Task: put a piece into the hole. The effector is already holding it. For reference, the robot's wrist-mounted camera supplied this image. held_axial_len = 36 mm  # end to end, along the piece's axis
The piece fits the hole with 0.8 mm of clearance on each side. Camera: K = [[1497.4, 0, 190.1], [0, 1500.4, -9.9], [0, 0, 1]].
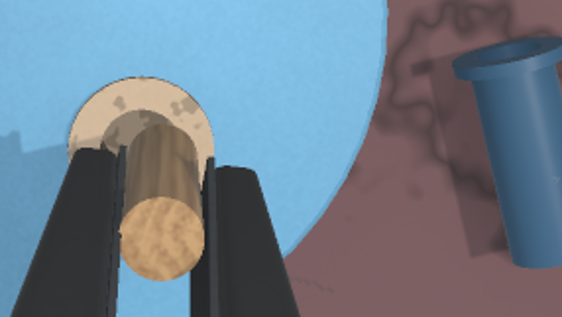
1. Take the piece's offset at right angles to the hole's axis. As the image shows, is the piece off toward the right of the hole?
Yes

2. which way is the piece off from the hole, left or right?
right

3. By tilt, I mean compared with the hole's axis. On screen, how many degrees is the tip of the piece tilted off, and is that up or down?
2°, up

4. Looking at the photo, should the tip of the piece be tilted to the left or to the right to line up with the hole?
To the left.

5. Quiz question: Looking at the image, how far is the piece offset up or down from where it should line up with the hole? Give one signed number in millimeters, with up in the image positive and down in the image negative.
-1 mm

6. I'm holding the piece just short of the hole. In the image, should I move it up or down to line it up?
up

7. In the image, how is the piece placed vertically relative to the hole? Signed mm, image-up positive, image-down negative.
-1 mm
